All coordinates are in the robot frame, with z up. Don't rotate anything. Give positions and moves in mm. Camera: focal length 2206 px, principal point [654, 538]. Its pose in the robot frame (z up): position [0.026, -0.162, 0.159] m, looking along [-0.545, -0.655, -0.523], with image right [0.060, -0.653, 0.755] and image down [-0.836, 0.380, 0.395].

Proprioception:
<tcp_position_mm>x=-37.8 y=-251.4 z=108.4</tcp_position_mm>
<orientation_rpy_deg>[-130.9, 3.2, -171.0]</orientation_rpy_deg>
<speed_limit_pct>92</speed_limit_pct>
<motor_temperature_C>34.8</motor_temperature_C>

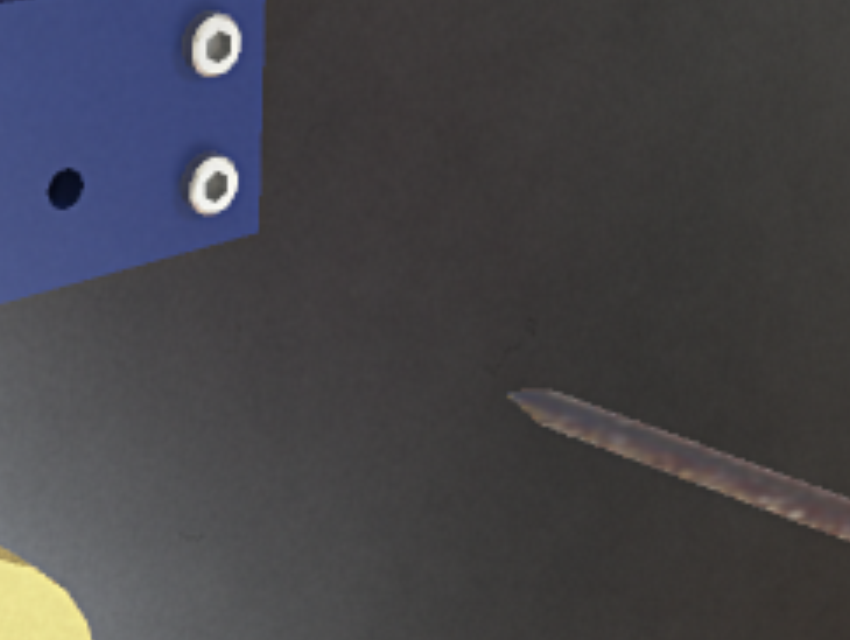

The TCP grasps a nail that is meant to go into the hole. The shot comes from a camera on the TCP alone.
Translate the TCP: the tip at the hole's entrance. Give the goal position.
x=-37.2 y=-248.8 z=67.1
